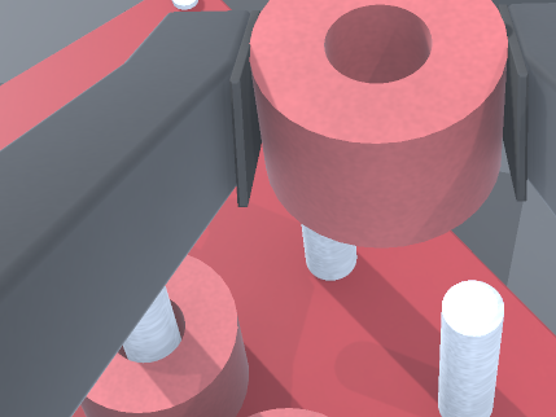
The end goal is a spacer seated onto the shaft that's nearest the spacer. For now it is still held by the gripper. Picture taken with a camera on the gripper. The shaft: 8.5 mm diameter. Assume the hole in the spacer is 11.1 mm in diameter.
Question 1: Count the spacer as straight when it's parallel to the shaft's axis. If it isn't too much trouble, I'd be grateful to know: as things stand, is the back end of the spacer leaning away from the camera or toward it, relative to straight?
Away

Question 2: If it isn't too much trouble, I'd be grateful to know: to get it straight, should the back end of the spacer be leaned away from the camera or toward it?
Toward

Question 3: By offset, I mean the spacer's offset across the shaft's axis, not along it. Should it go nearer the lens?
No

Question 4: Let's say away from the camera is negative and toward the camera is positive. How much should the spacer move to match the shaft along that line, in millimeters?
-1 mm
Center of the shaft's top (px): (473,304)
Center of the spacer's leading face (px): (383,152)
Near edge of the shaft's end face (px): (473,327)
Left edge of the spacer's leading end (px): (266,149)
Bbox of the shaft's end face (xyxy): [448, 283, 497, 327]
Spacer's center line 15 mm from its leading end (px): (379,62)
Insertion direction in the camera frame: [0.03, 0.59, 0.81]
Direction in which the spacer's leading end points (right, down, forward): [0.04, 0.65, 0.76]
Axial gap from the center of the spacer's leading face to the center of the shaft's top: 38 mm
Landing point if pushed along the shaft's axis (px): (387,309)
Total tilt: 5°
